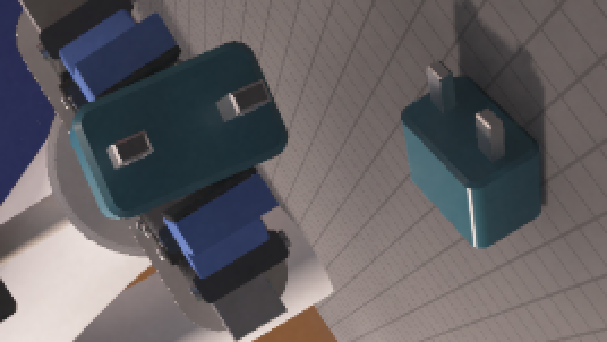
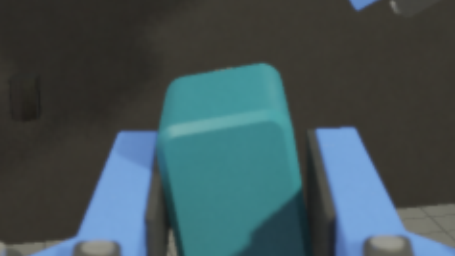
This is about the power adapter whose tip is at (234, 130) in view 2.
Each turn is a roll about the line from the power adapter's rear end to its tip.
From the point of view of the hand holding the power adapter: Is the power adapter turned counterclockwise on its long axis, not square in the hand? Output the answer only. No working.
Yes
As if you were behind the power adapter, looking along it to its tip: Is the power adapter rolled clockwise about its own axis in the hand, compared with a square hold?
No
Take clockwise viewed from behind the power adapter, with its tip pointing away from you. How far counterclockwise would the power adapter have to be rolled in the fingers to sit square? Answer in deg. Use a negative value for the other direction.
-9.0
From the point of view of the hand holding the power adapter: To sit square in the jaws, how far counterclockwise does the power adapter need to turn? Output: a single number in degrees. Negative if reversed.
-9.0
